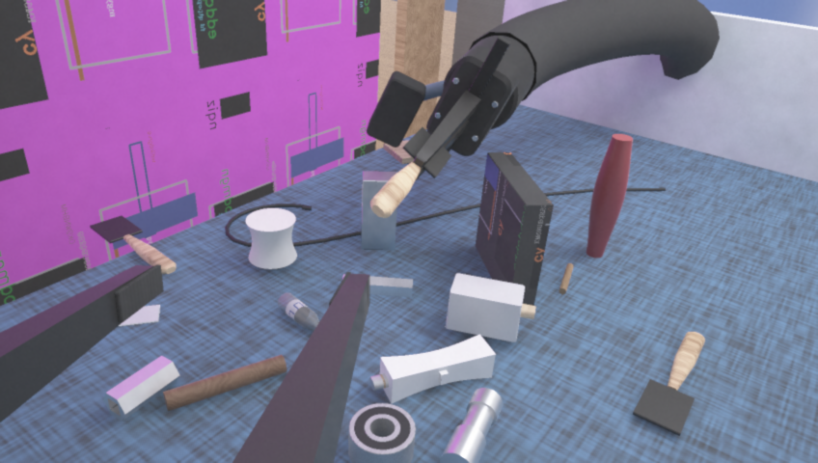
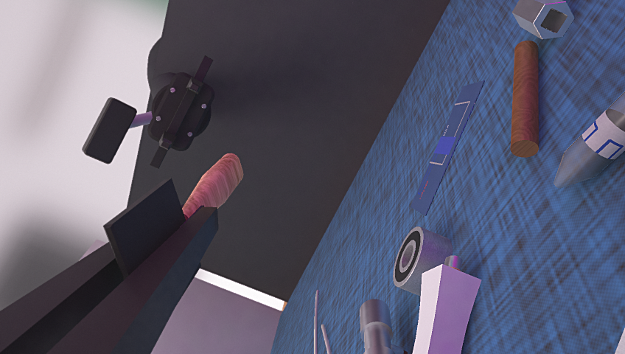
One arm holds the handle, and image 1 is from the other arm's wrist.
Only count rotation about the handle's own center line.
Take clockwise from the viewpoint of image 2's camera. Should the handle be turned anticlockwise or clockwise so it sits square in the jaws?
Clockwise

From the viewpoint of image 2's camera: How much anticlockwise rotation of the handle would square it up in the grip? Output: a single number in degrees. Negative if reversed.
-15

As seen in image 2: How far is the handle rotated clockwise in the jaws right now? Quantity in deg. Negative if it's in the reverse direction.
-15

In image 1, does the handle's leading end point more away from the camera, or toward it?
Toward
